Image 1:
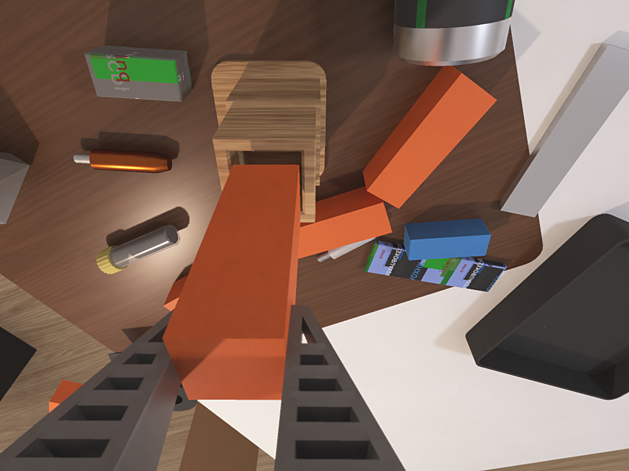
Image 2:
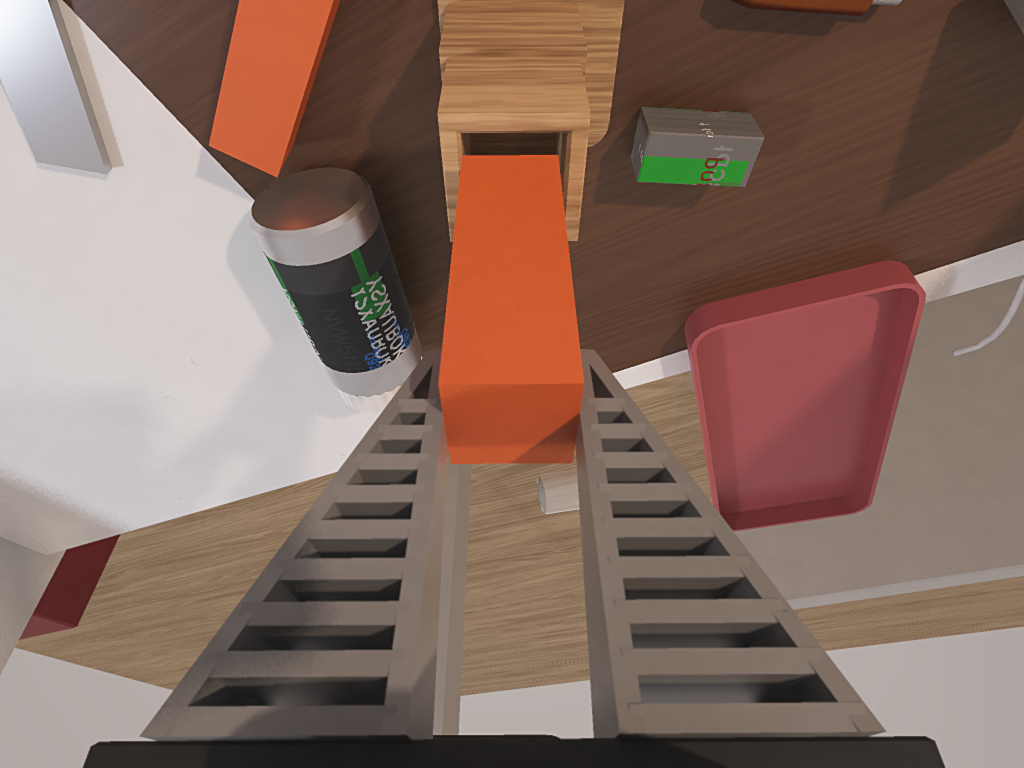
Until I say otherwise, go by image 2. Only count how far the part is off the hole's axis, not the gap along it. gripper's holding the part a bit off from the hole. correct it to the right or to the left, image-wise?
to the right
